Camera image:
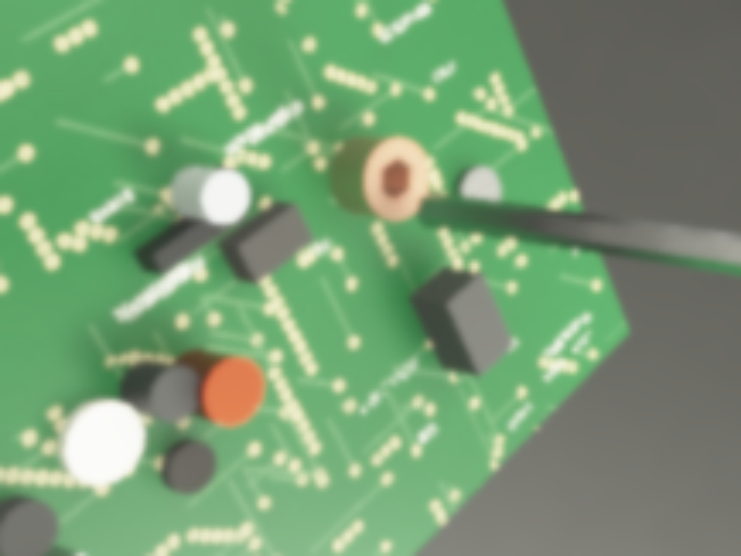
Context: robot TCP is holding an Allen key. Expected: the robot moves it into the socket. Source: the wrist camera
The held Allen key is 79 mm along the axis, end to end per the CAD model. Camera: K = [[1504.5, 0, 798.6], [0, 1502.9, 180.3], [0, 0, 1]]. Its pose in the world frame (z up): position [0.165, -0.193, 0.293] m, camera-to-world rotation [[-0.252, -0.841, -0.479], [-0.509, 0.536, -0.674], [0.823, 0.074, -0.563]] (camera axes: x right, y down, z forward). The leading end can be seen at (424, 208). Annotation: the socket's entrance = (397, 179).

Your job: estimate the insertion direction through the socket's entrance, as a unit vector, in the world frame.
[0.00, 0.00, -1.00]
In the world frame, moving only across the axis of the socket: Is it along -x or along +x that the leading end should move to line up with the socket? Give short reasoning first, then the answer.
Move down in the image ≈ -2.7 mm, along [-0.79, 0.62, 0.00]
Move farther from the camera ≈ -1.8 mm, along [-0.62, -0.79, 0.00]
x: -2.7 × -0.79 + -1.8 × -0.62 = 3.2 mm
So: +x
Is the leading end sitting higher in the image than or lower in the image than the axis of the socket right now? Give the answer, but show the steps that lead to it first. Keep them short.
Leading end at (424, 208), socket at (397, 179)
Gap along the axis ≈ 2.5 mm
Pushed straight in, it lands at (408, 206)
Its miss has a component of 25.8 px down in the image
Scale that way ≈ 9.68 px/mm
Offset = 25.8 / 9.68 = 2.7 mm
So: lower
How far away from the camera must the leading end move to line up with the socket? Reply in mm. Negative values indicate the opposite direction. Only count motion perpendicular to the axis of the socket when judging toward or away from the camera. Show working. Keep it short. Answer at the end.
Leading end at (424, 208), socket at (397, 179)
Gap along the axis ≈ 2.5 mm
Pushed straight in, it lands at (408, 206)
Its miss has a component of 13.8 px farther from the camera
Scale that way ≈ 7.53 px/mm
Offset = 13.8 / 7.53 = 1.8 mm
So: -1.8
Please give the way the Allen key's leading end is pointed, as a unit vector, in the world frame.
[0.18, 0.20, -0.96]
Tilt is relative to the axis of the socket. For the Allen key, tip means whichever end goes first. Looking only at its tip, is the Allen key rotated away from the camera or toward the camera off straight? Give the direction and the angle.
Toward the camera, 16°
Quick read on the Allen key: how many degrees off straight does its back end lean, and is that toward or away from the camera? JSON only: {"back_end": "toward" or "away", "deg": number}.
{"back_end": "away", "deg": 16}
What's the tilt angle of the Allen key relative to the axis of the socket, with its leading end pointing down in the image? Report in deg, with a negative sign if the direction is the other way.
-1
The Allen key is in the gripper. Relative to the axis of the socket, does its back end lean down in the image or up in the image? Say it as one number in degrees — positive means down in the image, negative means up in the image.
1
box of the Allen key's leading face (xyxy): [414, 191, 434, 226]
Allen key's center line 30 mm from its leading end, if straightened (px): (648, 236)
